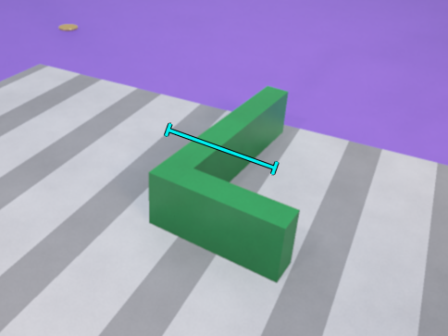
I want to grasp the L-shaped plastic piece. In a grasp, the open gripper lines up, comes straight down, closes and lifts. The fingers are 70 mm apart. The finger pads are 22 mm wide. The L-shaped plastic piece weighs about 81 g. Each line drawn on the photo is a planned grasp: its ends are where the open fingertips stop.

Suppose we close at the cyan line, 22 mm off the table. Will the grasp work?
Yes.
